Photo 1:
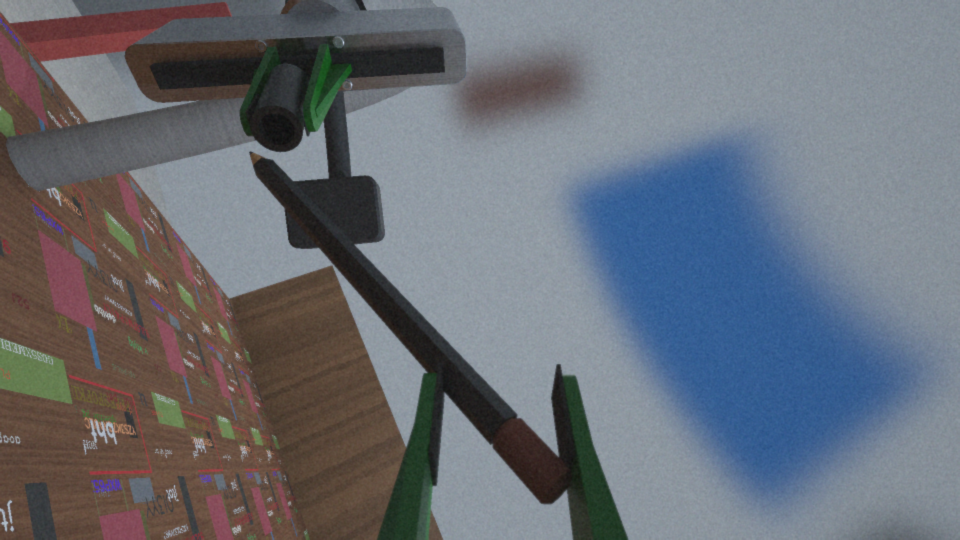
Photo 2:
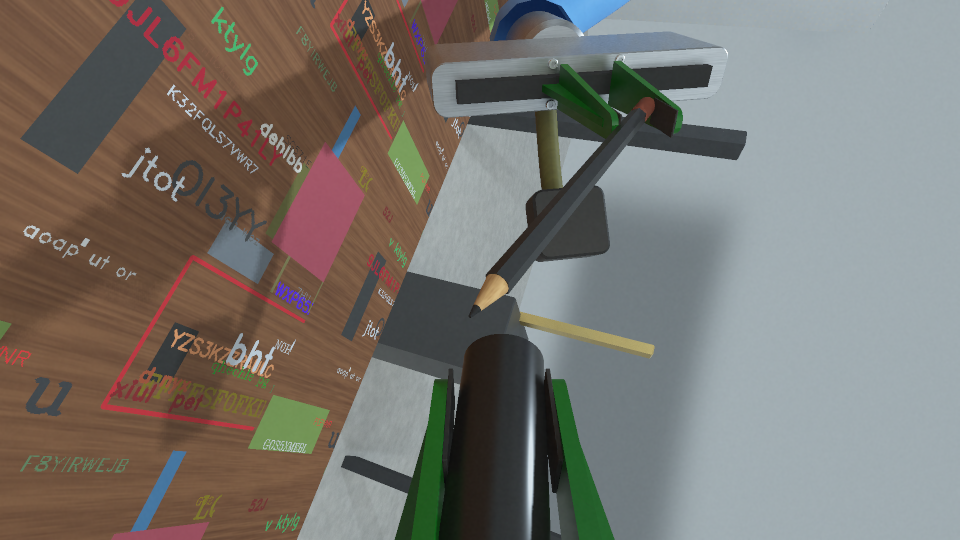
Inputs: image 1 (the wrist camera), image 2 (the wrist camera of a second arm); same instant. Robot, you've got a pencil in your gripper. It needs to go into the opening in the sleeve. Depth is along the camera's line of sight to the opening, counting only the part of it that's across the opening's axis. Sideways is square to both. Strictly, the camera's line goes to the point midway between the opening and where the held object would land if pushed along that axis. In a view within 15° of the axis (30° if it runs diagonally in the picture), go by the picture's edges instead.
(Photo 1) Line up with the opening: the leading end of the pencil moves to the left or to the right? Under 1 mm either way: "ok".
Right

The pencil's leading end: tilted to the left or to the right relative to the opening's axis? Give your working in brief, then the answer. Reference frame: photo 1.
Leading end at [250, 152]
50 mm back along its center line: [318, 226]
If it were straight, that would be at [218, 240]
The difference has a component of 90.8 px to the right
At about 4.33 px/mm, that's 90.8 / 4.33 = 21.0 mm
Its back end leans asin(21.0 / 50) = 25° that way, so its leading end points to the left
Final answer: Left

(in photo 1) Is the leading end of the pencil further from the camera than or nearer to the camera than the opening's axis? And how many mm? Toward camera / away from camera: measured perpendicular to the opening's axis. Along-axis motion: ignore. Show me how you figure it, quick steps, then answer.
Photo 1: leading end at [250, 152], opening at [277, 129]
Photo 2: leading end at [469, 316], opening at [503, 362]
Let g be the gap along the axis, d the offset away from photo 1's camera, and s the offset to the right in photo 1
s ≈ -5.4 mm
In photo 1 it looks 9.8 mm out along the axis: 0.4 g + 0.91 d + 0.03 s = 9.8
In photo 2 it looks 9.4 mm out along the axis: 0.75 g + 0.56 d + 0.35 s = 9.4
Solving: g = 10.2 mm, d = 6.4 mm
Final answer: Further, 6.4 mm
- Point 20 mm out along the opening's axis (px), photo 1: [269, 155]
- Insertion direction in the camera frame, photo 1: [-0.23, -0.63, 0.75]
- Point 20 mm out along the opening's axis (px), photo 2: [506, 298]
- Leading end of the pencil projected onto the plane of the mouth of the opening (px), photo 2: [464, 351]
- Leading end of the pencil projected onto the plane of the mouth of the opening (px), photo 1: [254, 139]

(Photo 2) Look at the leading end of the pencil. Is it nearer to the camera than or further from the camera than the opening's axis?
Nearer

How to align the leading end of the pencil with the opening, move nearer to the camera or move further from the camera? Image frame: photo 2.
Further

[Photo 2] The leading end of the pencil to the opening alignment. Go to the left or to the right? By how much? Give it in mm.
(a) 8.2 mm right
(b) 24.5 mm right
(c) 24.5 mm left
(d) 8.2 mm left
a
